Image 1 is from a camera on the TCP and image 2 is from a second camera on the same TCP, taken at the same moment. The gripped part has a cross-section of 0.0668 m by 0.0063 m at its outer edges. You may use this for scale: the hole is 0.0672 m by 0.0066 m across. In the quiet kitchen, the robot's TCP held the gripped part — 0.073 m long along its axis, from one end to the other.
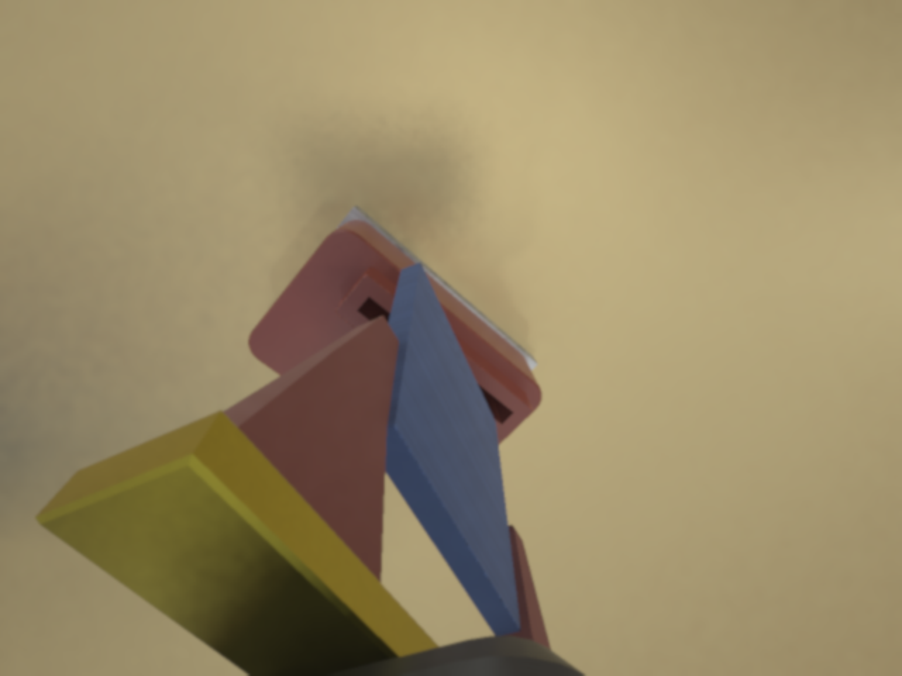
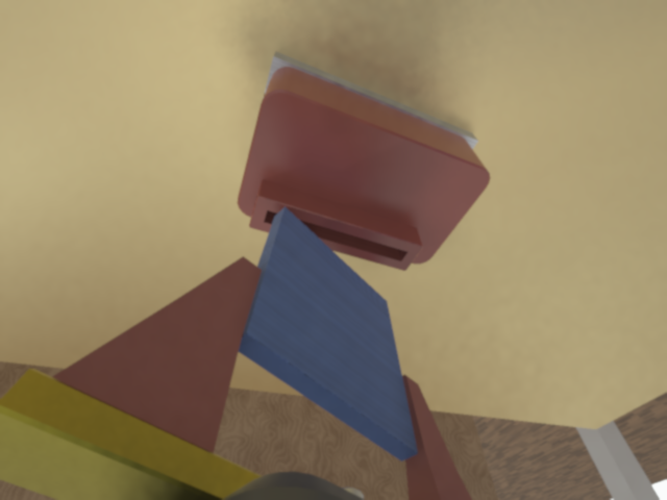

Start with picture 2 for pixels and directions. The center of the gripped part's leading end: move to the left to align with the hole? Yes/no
No

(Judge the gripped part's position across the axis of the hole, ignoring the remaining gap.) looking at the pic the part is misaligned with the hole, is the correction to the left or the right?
to the right

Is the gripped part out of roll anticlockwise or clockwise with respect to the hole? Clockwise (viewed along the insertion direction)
Clockwise

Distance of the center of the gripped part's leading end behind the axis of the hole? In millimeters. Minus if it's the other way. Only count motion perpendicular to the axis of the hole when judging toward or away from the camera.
7.9

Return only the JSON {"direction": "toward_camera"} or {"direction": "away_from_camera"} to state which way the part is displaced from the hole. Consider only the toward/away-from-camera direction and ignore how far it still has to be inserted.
{"direction": "away_from_camera"}

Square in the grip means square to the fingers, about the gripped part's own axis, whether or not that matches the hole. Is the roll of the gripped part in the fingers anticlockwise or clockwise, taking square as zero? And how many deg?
Clockwise, 3 degrees

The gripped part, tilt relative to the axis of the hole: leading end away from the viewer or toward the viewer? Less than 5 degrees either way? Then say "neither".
Away
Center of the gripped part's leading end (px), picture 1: (453, 353)
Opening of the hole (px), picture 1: (439, 364)
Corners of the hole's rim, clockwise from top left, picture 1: (369, 296), (514, 412), (501, 424), (356, 310)
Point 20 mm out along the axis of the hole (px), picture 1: (440, 389)
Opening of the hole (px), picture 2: (338, 237)
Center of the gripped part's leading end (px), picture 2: (334, 261)
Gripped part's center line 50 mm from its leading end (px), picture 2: (335, 343)
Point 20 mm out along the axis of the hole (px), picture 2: (340, 268)
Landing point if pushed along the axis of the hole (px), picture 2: (334, 250)
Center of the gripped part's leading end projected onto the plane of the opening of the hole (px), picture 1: (452, 345)

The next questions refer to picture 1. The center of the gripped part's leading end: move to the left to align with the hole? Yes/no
Yes

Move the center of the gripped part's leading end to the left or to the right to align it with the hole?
Left

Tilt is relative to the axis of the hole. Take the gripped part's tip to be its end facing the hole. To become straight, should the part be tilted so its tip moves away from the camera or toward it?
It should be tilted so its tip moves away from the camera.

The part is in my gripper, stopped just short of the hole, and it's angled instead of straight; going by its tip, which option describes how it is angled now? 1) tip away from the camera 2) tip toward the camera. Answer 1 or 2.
2

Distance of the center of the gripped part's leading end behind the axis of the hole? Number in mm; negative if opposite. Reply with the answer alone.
-6.4

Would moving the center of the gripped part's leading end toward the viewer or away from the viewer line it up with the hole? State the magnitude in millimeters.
Away, 6.4 mm
